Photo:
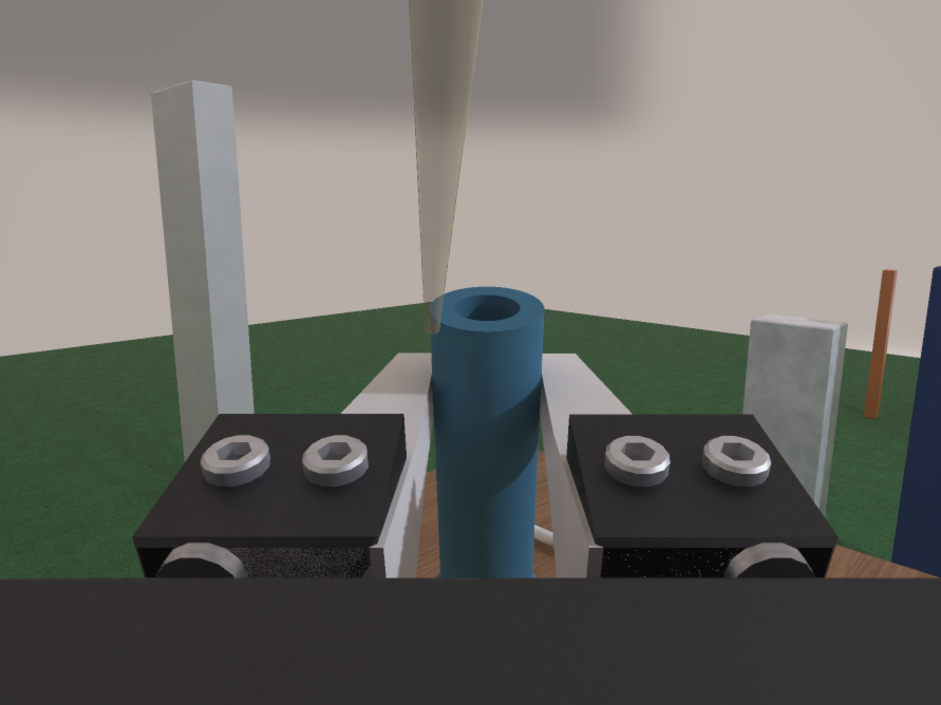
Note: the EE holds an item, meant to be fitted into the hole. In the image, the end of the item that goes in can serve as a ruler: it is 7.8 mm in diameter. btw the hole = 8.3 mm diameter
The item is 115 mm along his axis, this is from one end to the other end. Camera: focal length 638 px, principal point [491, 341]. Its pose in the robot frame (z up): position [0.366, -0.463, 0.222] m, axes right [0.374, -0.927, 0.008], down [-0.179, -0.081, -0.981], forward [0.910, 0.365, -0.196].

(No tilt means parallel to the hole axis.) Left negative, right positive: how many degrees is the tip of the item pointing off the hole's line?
-4°

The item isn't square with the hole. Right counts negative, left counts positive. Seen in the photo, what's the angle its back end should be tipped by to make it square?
4°

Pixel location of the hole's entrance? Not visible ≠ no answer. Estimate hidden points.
[486, 307]

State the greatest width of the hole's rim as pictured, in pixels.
66

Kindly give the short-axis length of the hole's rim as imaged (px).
26

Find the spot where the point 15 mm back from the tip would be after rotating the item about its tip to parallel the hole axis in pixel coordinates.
[426, 190]

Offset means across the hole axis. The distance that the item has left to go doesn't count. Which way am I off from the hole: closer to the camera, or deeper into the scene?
Closer to the camera.

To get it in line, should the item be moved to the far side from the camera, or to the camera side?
To the far side from the camera, 10.5 mm.

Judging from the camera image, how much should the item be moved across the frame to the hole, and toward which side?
6.4 mm toward the right

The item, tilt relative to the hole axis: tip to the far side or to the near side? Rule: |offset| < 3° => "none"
far side

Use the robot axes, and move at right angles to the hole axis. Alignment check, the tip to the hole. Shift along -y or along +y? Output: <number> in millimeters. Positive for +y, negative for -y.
-1.5

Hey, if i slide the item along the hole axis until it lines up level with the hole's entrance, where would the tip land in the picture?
[432, 345]

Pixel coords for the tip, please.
[431, 330]

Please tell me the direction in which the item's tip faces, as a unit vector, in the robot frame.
[0.31, 0.21, -0.93]

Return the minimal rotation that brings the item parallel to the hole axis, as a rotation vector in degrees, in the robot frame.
[-7, 5, -1]

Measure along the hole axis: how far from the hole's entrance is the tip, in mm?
1.9 mm

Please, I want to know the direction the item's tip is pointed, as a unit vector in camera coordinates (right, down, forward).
[-0.09, 0.83, 0.54]

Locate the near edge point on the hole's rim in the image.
[488, 320]

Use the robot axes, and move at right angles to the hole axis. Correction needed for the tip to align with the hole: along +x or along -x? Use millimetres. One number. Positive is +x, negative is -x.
11.9

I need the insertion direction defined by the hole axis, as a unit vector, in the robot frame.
[0.24, 0.09, -0.97]
